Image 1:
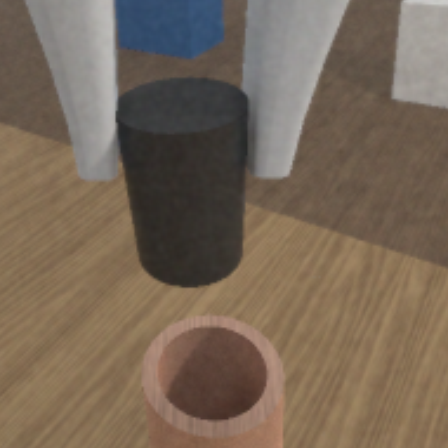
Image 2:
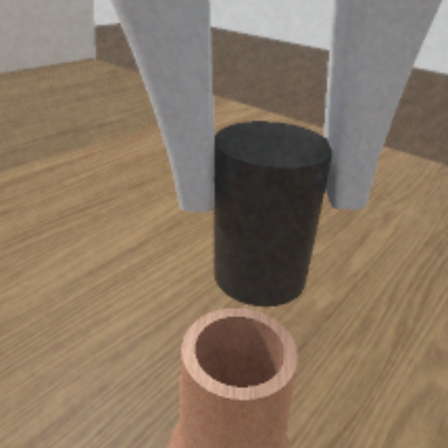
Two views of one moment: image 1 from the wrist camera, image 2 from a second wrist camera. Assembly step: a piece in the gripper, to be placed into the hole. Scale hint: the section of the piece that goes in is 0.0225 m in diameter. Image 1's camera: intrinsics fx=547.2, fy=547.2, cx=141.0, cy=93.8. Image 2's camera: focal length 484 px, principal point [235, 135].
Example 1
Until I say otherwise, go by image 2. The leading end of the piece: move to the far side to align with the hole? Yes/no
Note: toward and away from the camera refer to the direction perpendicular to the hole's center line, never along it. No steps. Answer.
Yes
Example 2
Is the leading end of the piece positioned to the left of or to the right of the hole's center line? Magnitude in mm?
Right, 3.1 mm
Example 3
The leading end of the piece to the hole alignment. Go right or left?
Left
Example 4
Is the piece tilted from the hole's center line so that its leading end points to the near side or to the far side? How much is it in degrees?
0.0°
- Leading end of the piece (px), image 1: [190, 250]
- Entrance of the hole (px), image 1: [211, 369]
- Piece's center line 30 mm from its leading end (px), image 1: [181, 115]
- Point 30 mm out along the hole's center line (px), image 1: [205, 256]
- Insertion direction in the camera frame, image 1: [0.09, 0.91, 0.39]
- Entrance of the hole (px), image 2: [239, 348]
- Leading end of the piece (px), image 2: [259, 274]
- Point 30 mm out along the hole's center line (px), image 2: [248, 251]
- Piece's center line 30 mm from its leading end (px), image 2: [272, 153]
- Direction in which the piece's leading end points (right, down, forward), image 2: [-0.06, 0.93, 0.37]
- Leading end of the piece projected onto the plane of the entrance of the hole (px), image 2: [250, 365]
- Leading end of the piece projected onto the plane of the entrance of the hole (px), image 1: [196, 350]
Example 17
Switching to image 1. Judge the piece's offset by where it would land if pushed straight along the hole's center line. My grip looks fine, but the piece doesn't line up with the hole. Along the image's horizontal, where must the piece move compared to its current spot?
To the right of it.
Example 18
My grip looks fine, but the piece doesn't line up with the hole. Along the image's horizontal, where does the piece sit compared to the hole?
To the left of it.
